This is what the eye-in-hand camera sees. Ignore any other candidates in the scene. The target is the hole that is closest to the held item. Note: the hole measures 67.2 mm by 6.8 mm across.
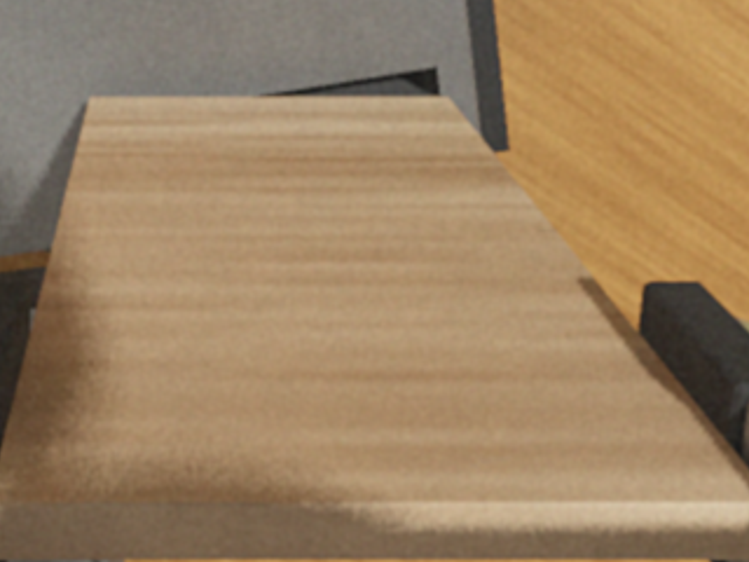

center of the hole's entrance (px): [267, 111]
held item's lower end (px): [268, 111]
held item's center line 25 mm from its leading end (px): [284, 168]
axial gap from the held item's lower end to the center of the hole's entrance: 8 mm
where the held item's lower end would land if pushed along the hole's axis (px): [264, 96]
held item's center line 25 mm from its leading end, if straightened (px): [284, 168]

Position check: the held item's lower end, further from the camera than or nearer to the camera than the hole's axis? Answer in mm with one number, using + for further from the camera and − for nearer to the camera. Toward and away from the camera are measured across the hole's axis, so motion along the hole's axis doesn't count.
-3

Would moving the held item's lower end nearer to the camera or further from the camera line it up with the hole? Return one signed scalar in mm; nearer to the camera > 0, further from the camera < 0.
-3

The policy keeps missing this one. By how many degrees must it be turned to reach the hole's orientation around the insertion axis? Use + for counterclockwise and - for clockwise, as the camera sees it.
10°

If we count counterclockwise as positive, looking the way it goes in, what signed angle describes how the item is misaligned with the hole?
-10°
